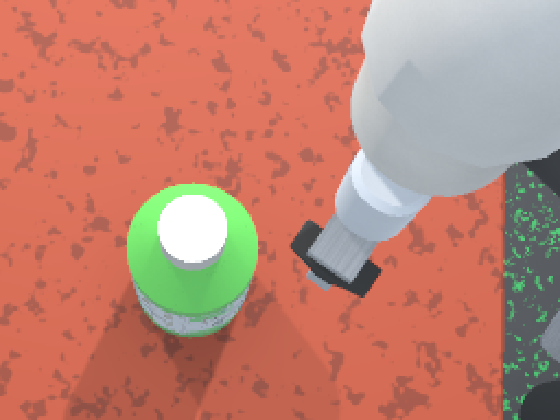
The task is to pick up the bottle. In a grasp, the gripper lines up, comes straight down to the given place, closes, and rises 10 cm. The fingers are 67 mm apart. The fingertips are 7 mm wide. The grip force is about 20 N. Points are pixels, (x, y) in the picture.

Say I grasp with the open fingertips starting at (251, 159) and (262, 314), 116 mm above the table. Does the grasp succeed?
No.
